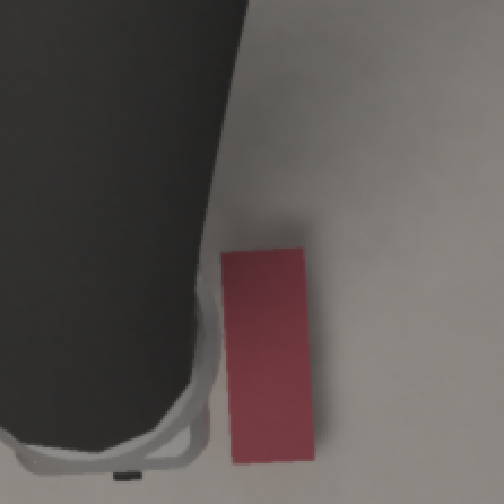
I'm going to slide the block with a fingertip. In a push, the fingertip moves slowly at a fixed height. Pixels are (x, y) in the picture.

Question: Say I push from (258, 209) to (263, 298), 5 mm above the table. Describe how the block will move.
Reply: It slides along with almost no turn.
